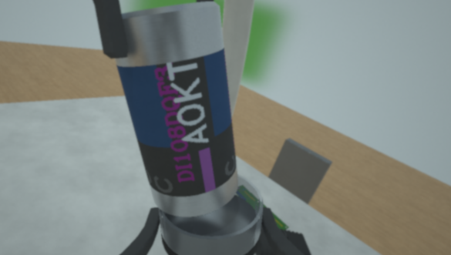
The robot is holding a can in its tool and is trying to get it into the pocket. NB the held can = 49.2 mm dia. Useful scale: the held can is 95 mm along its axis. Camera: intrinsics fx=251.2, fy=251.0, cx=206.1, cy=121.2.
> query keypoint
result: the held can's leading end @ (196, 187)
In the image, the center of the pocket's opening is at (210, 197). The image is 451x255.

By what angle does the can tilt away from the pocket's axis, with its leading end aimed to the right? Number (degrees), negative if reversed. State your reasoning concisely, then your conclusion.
Leading end at (196, 187)
50 mm back along its center line: (180, 107)
If it were straight, that would be at (194, 105)
The difference has a component of 13.6 px to the left
At about 1.99 px/mm, that's 13.6 / 1.99 = 6.8 mm
Its tail end leans asin(6.8 / 50) = 8° that way, so its leading end points to the right
Answer: 8
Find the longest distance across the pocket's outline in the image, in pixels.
98 px
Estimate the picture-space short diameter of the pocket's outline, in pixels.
66 px
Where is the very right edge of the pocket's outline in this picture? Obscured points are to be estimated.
(259, 196)
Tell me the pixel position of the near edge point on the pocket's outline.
(212, 236)
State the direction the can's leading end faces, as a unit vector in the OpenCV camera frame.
[0.14, 0.91, 0.39]
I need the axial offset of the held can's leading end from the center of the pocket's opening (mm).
5.9 mm
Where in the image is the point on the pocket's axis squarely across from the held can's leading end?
(210, 189)
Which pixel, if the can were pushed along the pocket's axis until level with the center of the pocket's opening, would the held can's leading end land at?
(196, 196)
